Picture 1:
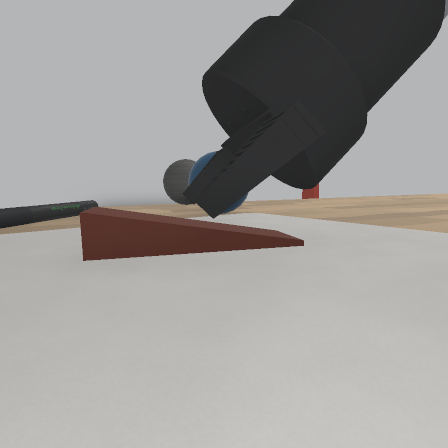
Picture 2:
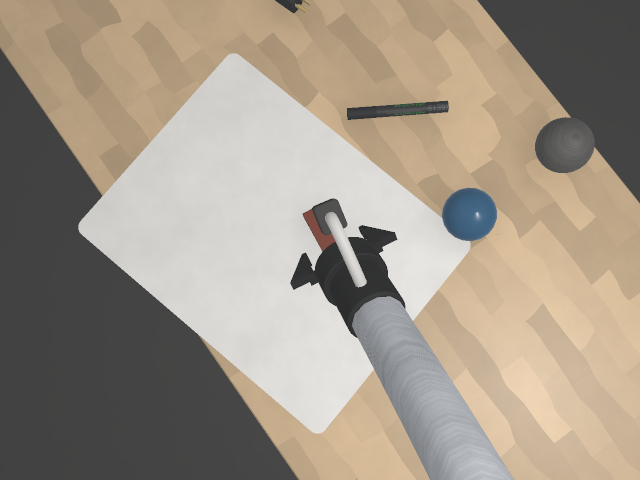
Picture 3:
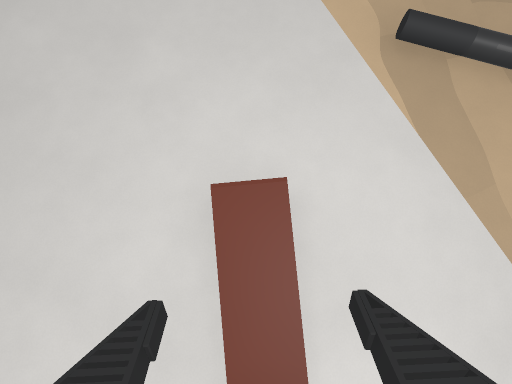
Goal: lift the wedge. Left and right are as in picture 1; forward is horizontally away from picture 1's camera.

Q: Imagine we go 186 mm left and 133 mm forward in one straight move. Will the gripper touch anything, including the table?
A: Yes.
